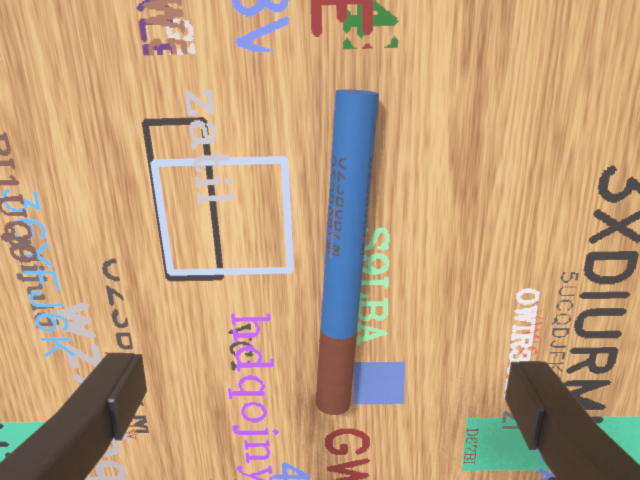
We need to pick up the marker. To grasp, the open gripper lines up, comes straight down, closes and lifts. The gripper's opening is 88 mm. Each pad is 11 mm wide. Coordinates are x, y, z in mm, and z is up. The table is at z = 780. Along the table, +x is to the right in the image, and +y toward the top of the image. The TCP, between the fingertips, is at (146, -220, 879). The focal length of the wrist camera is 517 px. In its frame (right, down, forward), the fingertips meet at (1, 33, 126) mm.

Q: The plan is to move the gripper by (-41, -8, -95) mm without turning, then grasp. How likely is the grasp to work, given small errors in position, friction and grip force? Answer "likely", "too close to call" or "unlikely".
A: unlikely
